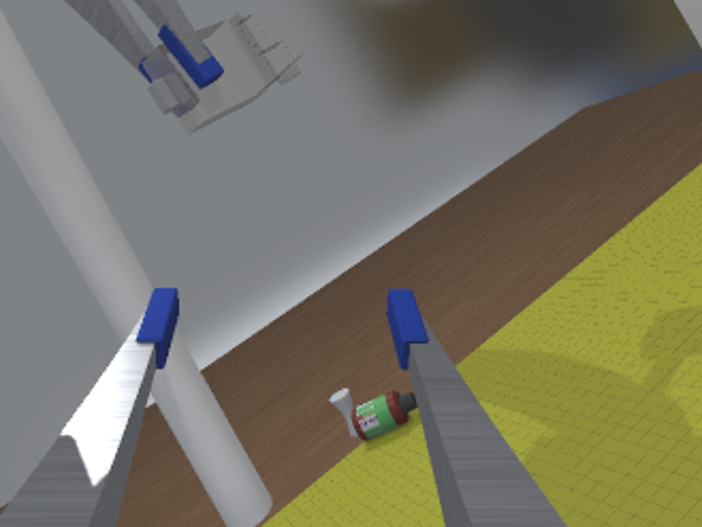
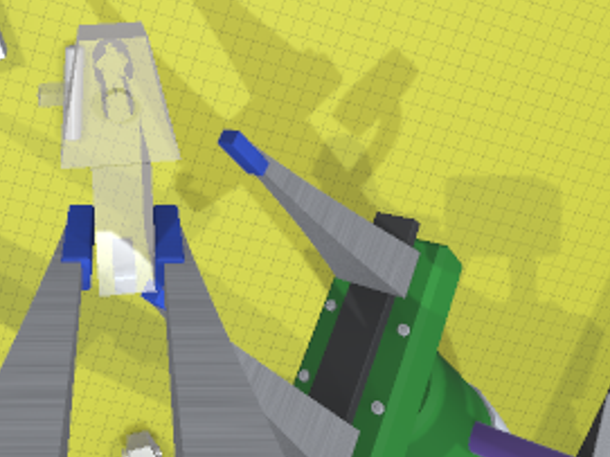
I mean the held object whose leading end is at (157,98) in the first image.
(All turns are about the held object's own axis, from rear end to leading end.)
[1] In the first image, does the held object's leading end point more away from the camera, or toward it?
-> Toward

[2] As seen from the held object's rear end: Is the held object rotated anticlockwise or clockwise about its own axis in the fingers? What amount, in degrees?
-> Anticlockwise, 4 deg

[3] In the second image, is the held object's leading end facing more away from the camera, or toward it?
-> Away
